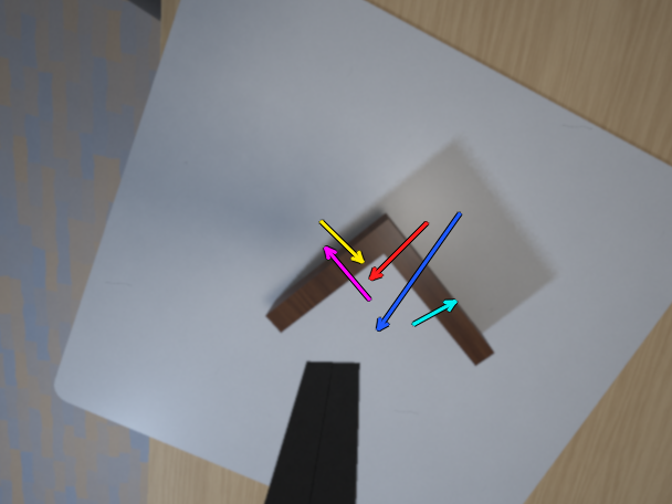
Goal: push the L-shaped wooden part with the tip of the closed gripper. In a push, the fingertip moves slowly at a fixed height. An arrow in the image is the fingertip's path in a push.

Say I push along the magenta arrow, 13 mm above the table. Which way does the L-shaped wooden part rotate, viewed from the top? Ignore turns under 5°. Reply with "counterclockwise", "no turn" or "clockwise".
clockwise
